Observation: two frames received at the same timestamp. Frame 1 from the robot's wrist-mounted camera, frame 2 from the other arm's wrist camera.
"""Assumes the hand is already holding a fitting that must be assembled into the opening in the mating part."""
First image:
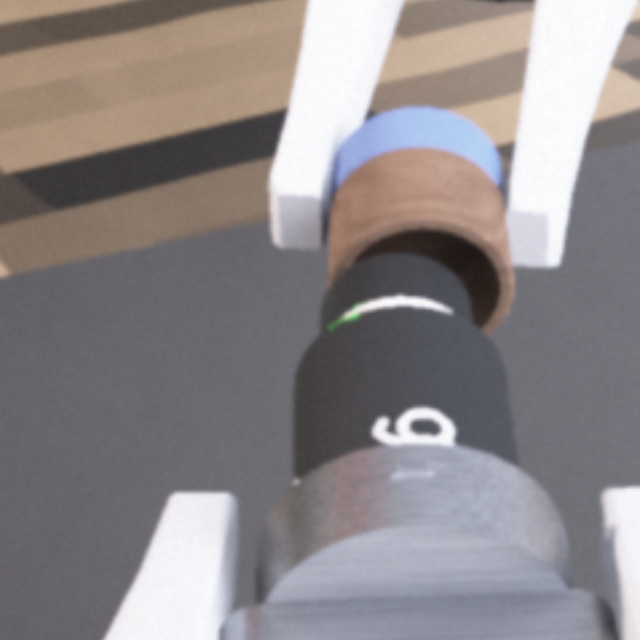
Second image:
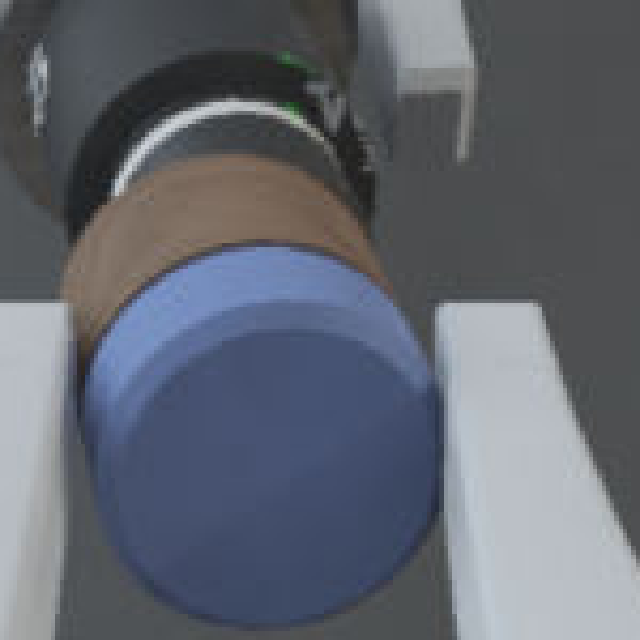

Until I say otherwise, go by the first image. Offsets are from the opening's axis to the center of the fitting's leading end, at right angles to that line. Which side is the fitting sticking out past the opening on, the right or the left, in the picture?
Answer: left

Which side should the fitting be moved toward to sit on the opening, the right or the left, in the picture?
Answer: right

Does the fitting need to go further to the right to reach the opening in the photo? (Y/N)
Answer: Y
